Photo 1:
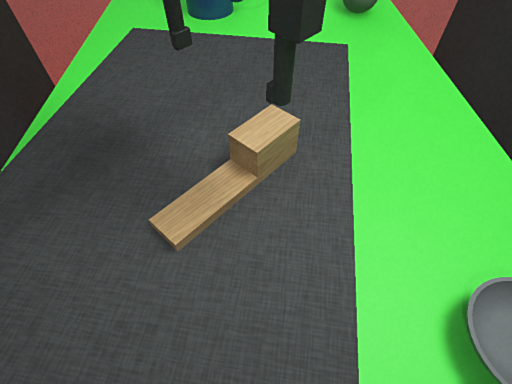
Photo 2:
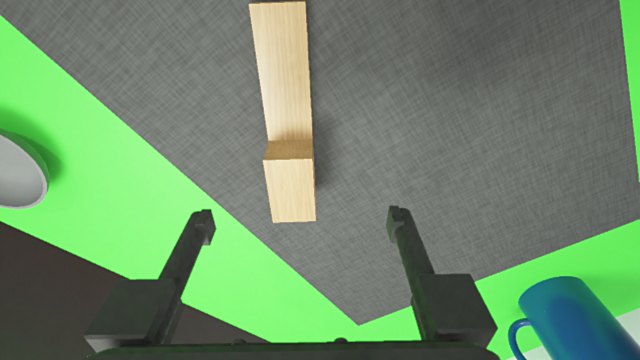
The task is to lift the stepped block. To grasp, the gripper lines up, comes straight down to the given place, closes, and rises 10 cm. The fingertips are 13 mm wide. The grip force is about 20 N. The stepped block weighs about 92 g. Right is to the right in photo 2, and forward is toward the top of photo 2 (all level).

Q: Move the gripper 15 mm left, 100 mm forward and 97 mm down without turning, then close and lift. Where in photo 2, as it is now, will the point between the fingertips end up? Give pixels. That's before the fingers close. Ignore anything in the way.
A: (278, 3)

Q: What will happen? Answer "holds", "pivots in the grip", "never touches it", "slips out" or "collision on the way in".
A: never touches it
